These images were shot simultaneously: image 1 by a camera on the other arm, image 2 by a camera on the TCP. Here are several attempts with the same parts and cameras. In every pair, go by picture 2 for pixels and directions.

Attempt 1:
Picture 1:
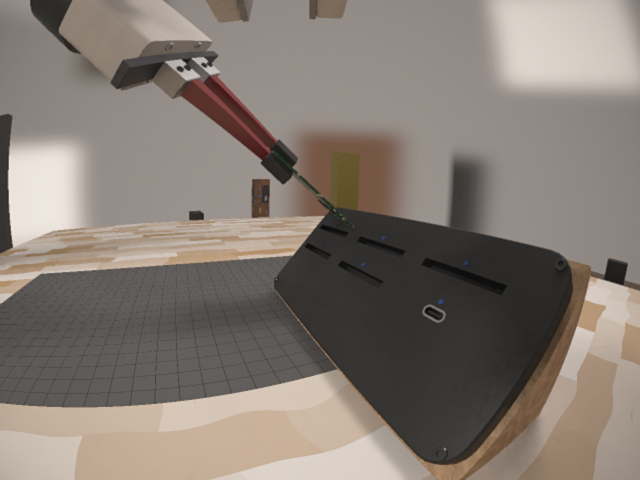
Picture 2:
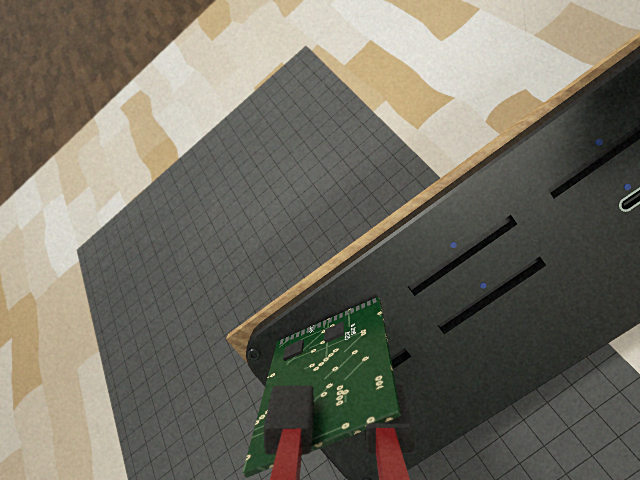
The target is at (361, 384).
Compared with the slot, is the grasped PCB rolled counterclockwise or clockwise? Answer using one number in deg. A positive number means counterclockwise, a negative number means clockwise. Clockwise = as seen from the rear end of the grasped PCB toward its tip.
-11
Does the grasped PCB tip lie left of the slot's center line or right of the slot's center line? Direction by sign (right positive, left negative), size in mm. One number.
-10
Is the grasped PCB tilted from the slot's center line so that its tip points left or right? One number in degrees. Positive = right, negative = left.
2
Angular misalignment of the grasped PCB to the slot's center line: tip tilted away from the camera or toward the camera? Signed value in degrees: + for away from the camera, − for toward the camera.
-1
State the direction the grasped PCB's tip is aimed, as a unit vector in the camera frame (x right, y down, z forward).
[0.04, -0.27, 0.96]

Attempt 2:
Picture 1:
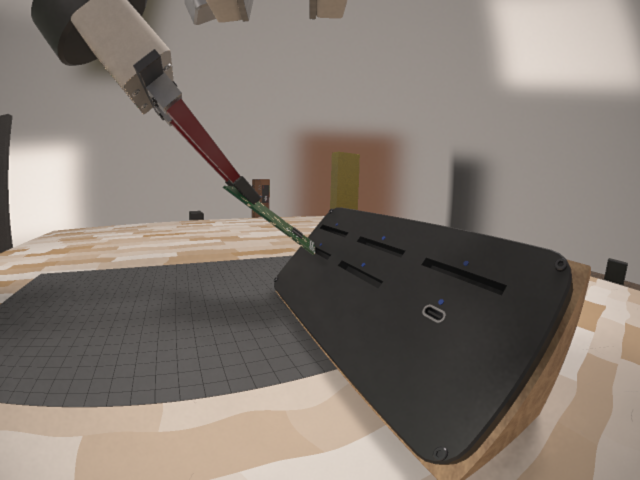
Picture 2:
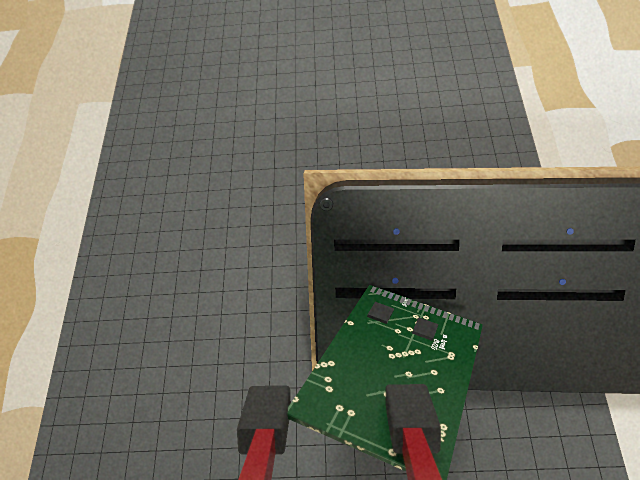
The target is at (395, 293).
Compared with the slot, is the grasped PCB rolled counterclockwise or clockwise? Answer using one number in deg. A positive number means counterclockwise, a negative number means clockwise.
-12
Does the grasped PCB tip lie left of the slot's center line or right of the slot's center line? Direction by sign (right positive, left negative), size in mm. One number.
9
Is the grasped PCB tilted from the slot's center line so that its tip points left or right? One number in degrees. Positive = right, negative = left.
18
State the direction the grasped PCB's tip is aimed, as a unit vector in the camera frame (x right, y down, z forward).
[0.38, -0.39, 0.84]

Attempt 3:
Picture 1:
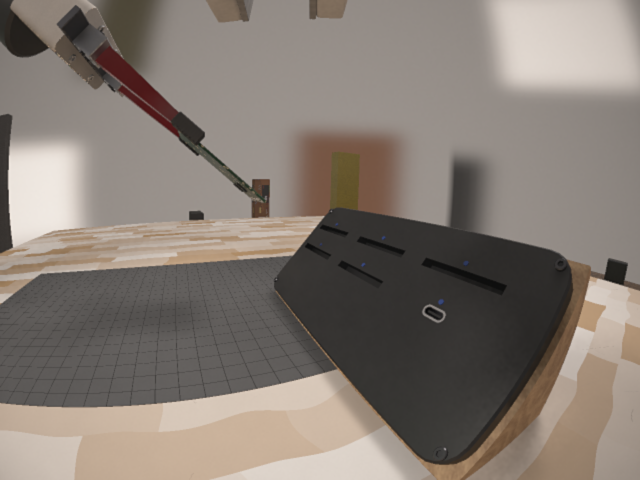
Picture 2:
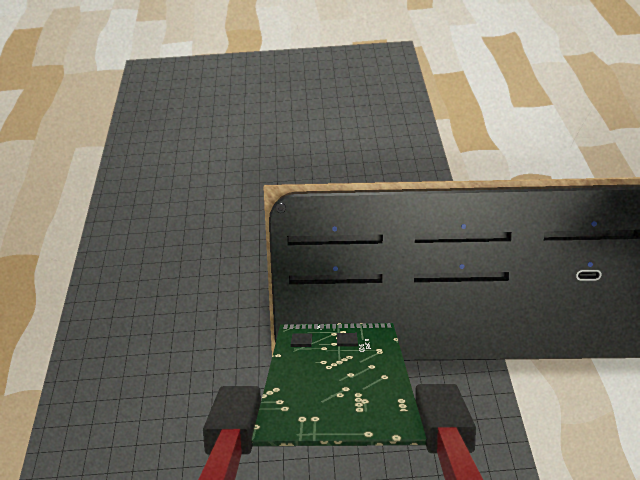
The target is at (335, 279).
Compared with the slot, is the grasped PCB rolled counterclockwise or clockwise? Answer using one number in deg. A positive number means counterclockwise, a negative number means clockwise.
0
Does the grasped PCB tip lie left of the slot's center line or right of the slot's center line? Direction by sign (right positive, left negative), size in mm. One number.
0
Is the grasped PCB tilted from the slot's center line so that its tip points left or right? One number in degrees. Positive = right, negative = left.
0
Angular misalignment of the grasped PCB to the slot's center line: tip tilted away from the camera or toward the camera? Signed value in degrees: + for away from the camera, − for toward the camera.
0
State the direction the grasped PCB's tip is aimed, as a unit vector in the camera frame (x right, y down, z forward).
[0.02, -0.24, 0.97]

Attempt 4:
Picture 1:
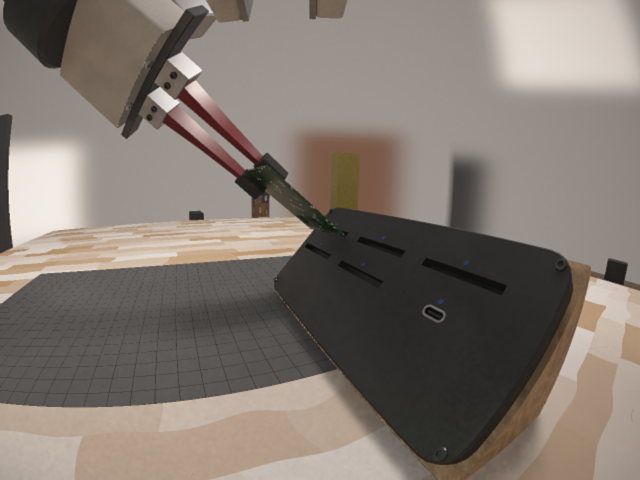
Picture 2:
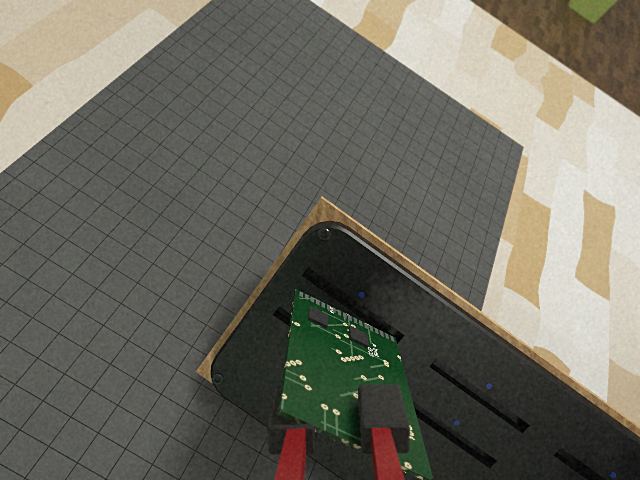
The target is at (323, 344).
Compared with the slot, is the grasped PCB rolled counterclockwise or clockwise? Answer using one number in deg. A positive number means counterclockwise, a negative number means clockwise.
7
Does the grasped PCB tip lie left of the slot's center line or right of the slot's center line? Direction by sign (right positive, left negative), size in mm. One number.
6
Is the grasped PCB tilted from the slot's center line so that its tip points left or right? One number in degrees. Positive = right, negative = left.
-6
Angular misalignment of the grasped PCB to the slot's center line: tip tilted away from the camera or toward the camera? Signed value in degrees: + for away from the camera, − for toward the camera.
-6
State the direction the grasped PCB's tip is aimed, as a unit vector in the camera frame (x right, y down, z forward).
[0.01, -0.31, 0.95]

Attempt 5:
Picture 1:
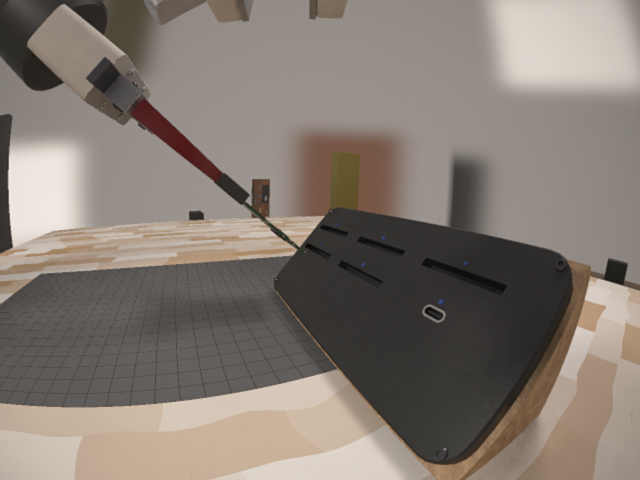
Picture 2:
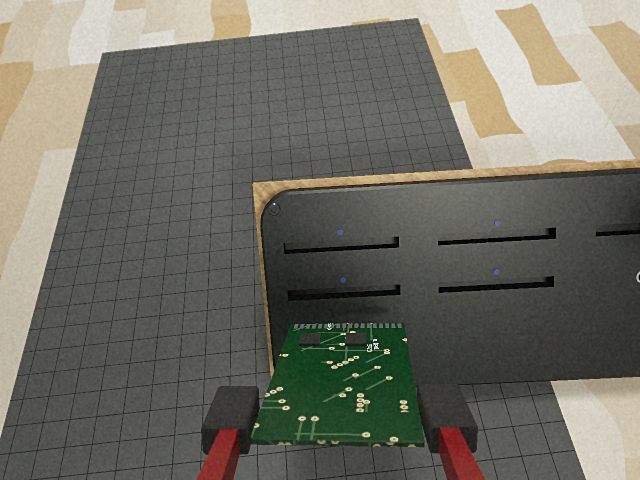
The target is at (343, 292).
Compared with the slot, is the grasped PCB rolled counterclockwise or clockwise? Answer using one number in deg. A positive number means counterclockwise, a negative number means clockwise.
-1
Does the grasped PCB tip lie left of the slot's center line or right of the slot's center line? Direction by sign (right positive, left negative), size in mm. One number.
0
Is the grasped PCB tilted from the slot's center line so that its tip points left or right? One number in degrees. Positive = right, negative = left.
4
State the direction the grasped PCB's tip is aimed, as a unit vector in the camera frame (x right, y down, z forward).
[0.09, -0.24, 0.97]
